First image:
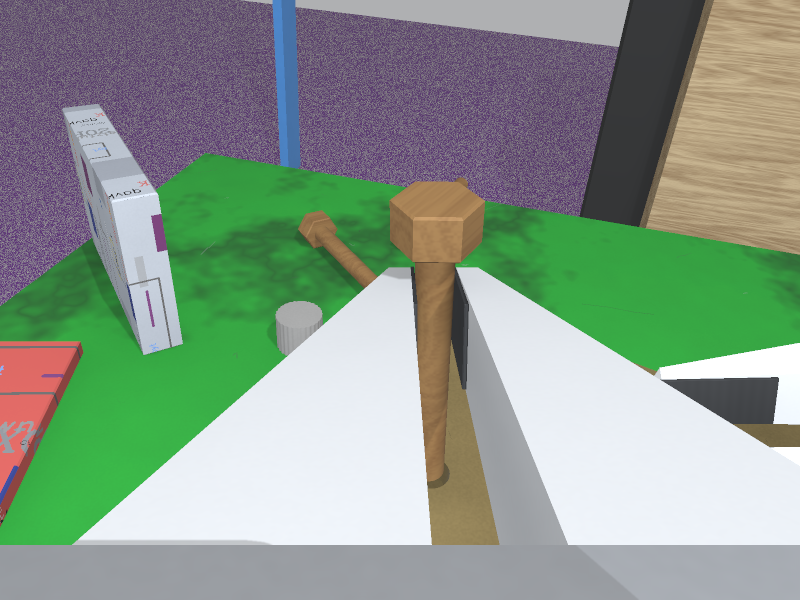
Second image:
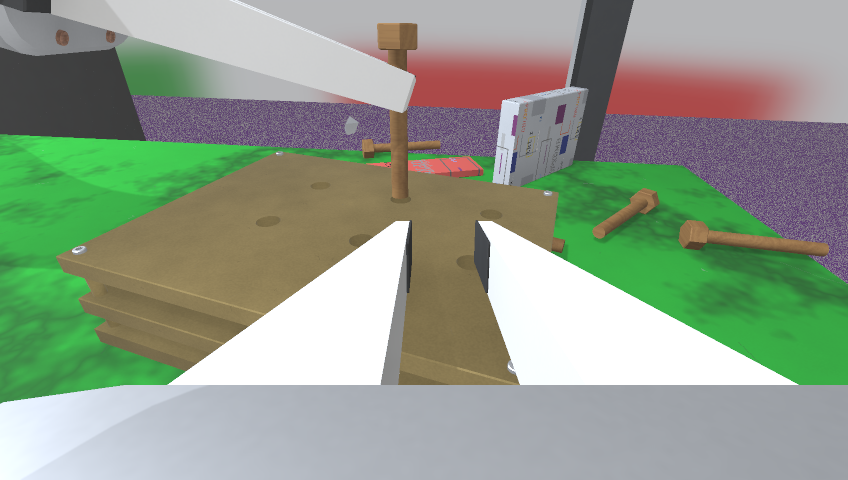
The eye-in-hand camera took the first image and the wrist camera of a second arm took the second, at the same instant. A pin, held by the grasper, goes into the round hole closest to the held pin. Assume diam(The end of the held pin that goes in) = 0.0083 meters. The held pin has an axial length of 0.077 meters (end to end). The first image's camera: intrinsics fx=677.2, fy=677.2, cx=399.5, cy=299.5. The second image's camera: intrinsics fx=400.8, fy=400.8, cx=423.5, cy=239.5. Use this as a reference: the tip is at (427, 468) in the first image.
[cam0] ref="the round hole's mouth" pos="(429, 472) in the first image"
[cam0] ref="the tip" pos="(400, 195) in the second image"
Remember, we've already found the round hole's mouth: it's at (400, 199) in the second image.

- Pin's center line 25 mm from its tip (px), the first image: (430, 397)
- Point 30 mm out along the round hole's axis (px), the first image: (439, 386)
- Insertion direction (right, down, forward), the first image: [-0.05, 0.82, 0.57]
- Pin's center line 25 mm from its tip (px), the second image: (399, 147)
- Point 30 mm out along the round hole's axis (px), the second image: (400, 141)
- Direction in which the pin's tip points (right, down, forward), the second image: [-0.01, 0.89, 0.46]
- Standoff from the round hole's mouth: 1.6 mm
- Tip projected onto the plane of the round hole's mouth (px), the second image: (400, 198)
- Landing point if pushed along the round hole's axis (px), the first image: (427, 472)
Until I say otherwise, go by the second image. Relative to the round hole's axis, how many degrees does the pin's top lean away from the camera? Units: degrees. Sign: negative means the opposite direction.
3
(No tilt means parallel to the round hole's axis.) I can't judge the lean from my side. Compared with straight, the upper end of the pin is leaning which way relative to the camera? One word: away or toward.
away
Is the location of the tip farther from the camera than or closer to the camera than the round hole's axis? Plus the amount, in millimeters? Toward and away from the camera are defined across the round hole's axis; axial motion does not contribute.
0.5 mm farther
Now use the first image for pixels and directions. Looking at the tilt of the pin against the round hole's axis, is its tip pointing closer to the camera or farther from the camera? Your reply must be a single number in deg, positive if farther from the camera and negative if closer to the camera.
1
